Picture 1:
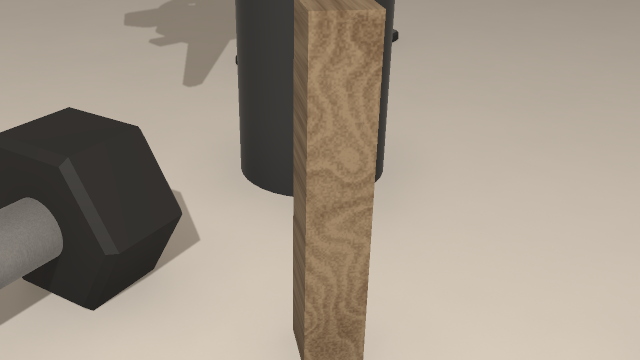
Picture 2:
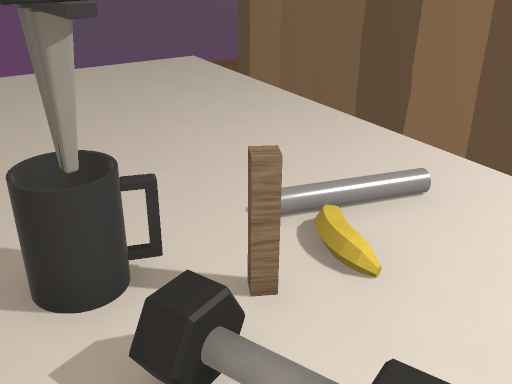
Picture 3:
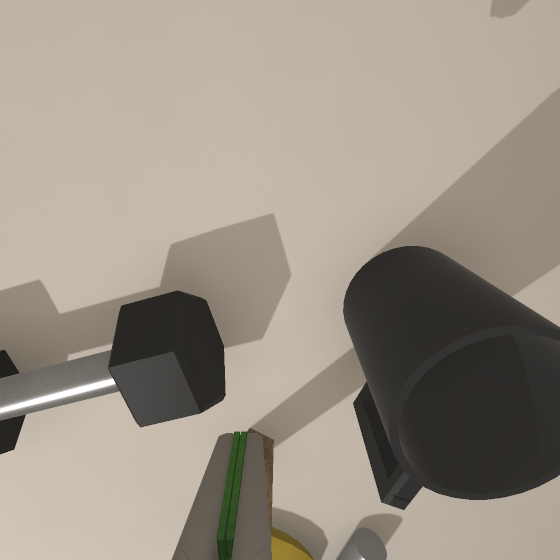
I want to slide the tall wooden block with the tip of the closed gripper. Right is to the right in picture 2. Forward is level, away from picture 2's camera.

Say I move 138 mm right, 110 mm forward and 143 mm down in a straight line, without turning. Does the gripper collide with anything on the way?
Yes.
